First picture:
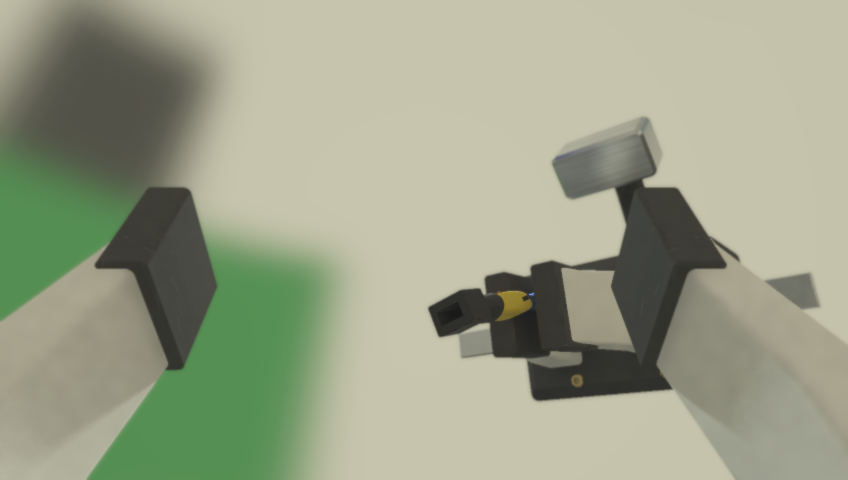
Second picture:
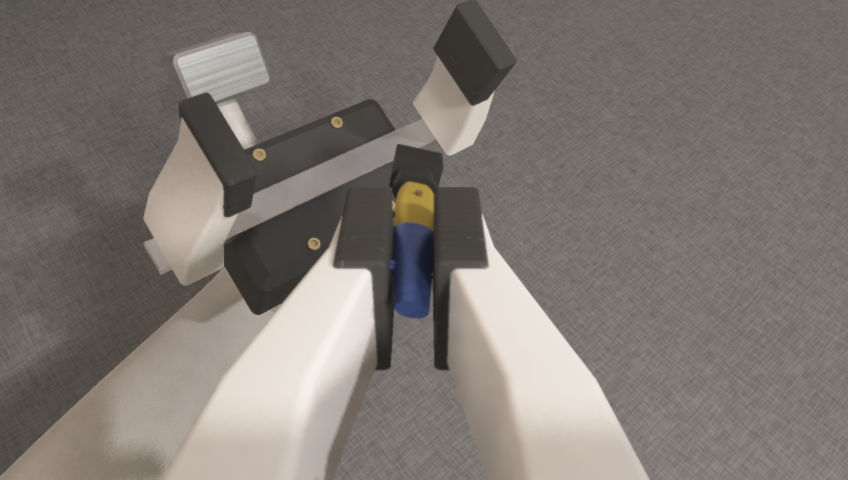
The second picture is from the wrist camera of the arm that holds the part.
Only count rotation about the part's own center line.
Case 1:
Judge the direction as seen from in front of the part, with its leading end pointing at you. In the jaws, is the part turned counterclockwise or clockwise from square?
counterclockwise

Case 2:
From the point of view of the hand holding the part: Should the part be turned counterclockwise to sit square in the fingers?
yes

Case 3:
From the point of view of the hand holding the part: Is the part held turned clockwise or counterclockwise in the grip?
clockwise

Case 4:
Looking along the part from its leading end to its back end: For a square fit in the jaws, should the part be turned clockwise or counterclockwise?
clockwise

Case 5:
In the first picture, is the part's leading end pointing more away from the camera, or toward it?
toward
